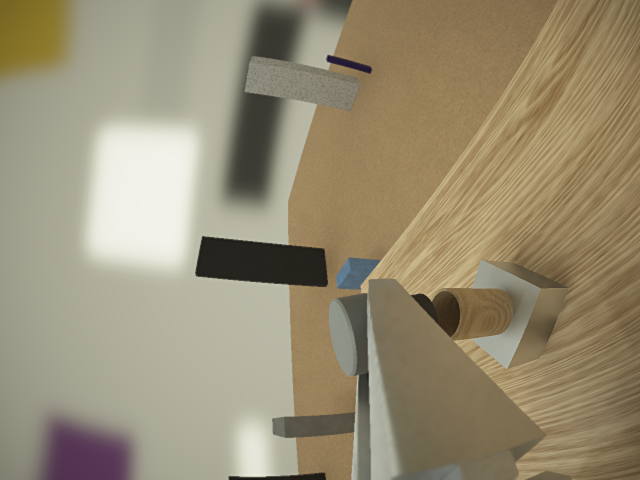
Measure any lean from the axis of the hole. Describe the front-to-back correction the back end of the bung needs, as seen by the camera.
Leaning toward the camera
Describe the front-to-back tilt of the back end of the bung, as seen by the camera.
Leaning away from the camera
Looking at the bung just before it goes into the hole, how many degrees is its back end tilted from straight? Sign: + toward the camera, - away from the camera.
-5°
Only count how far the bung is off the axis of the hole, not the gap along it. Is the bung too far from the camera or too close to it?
Too close to the camera, by 7.2 mm.
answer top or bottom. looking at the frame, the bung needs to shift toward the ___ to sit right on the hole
top
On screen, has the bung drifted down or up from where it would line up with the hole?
Down
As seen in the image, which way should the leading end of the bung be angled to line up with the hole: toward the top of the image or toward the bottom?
bottom
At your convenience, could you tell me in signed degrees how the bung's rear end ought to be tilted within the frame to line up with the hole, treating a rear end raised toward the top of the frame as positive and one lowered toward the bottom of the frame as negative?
+12°
